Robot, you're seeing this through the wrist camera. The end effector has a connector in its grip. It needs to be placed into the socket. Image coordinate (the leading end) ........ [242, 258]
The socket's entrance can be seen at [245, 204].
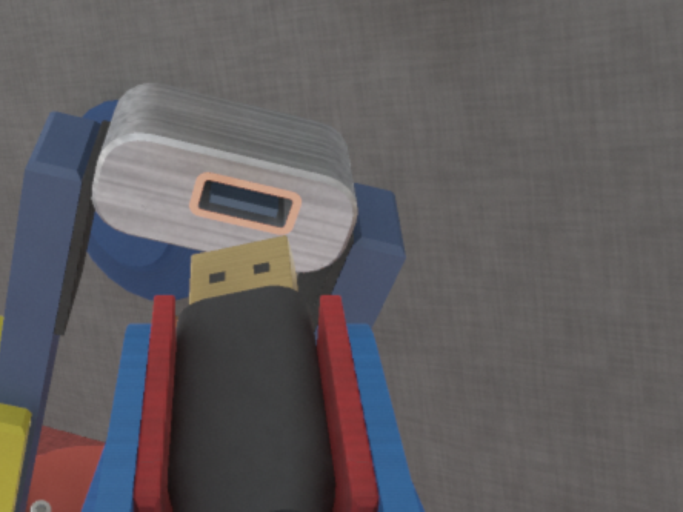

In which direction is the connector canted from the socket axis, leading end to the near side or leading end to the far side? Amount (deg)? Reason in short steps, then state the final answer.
If it were straight, the connector would be seen about 38° from end-on
It's seen about 37° from end-on
Its tail end leans 38 - 37 = 1° to the near side, so its leading end points to the far side
So: far side, 1°

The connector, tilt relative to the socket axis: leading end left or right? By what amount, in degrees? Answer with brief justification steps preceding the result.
Leading end at [242, 258]
30 mm back along its center line: [250, 455]
If it were straight, that would be at [234, 458]
The difference has a component of 15.3 px right
At about 10.89 px/mm, that's 15.3 / 10.89 = 1.4 mm
Its tail end leans asin(1.4 / 30) = 3° that way, so its leading end points left
So: left, 3°

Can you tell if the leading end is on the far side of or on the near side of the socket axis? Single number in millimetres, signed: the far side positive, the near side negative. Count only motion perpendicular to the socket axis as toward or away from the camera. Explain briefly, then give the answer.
Leading end at [242, 258], socket at [245, 204]
Gap along the axis ≈ 14.3 mm
Pushed straight in, it lands at [245, 194]
Its miss has a component of 9.4 px to the near side
Scale that way ≈ 6.07 px/mm
Offset = 9.4 / 6.07 = 1.5 mm
So: -1.5

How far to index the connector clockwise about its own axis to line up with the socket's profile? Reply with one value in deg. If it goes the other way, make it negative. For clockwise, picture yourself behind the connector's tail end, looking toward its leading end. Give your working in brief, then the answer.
Across its leading end, its midline runs from [195, 268] to [290, 248]
Matched to the socket, that would run from [195, 248] to [290, 267]
So it's rolled about 29° counterclockwise
So: 29

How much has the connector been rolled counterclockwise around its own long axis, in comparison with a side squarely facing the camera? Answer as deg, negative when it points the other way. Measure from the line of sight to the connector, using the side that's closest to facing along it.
12

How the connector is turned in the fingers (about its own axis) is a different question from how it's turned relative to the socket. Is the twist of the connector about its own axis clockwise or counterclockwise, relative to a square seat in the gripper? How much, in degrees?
counterclockwise, 15°

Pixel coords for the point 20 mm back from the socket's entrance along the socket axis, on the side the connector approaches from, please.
[241, 298]
